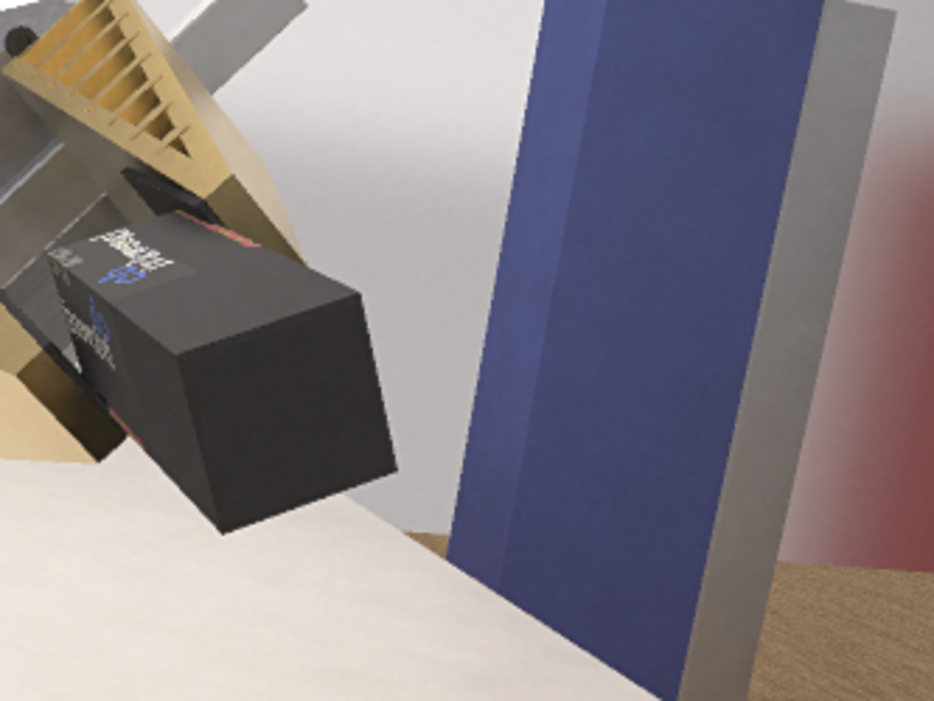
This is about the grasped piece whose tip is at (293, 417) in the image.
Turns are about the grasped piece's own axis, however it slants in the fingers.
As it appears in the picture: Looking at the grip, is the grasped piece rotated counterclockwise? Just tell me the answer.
no
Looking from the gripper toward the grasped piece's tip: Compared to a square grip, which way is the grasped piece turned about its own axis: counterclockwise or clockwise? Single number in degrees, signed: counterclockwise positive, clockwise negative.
25.4
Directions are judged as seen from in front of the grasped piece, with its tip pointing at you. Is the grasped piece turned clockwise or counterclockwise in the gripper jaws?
clockwise
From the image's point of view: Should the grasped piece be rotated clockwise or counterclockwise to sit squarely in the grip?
counterclockwise
